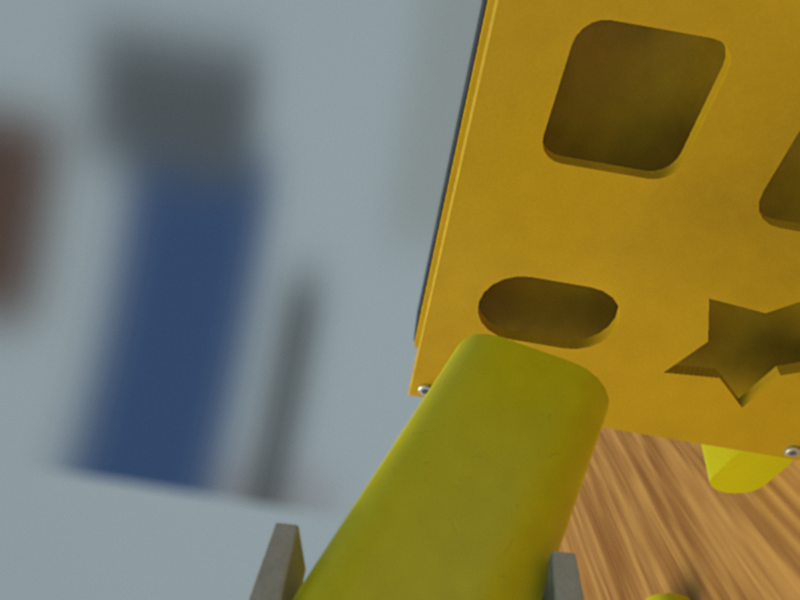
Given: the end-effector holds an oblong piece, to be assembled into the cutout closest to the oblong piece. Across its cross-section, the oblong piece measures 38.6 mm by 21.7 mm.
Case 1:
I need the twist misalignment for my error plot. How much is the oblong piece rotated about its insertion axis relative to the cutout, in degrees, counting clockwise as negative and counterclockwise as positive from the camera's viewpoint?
7°
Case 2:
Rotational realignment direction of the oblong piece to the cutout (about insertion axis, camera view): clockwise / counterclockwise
clockwise
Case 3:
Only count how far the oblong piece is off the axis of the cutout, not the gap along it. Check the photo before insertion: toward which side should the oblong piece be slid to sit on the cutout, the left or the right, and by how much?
The right, 7 mm
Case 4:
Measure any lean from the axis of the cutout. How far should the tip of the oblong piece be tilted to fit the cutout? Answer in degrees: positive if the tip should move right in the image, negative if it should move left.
-20°
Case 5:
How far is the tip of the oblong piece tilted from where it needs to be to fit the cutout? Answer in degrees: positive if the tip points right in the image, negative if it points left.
+20°
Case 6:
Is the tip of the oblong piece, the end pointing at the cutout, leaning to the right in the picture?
Yes
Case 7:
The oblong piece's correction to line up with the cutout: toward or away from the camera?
Away
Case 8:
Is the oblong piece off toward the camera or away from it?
toward
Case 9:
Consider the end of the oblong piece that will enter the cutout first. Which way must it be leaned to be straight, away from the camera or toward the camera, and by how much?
Toward the camera, 7°
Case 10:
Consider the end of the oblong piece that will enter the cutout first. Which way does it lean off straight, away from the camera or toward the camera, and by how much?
Away from the camera, 7°
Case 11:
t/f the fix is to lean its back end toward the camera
false
